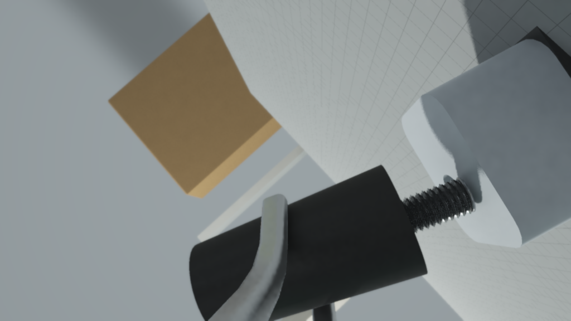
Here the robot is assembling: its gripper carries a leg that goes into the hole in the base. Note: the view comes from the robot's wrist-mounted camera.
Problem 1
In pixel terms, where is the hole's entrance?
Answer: [455, 191]
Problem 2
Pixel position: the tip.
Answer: [467, 194]
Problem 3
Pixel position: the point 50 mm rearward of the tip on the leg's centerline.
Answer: [288, 260]
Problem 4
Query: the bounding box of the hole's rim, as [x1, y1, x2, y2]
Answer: [443, 174, 468, 209]
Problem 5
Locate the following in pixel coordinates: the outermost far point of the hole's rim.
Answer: [450, 195]
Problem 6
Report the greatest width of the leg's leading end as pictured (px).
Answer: 38 px
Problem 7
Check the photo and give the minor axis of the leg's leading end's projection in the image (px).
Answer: 9 px
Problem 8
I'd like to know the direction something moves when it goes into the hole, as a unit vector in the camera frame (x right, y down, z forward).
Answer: [0.88, -0.47, 0.01]
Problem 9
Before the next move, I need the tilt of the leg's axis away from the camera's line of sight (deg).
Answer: 77.1 deg
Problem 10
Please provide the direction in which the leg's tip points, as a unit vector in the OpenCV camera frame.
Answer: [0.92, -0.37, -0.12]
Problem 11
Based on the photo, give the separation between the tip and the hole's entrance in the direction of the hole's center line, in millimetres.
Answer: 1.0 mm
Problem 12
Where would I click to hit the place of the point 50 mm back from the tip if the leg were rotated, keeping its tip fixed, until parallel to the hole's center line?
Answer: [296, 287]
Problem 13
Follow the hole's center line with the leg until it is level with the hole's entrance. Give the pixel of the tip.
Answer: [470, 192]
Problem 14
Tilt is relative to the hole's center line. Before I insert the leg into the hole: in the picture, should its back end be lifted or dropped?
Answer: Dropped
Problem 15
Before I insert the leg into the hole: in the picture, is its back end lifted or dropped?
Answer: Lifted
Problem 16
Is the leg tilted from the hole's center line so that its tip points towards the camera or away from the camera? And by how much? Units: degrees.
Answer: Towards, 6.1 deg
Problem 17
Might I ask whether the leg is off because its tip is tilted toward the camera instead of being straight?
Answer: Yes
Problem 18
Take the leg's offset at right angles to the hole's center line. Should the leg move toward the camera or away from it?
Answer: away
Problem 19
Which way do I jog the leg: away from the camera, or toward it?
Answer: away
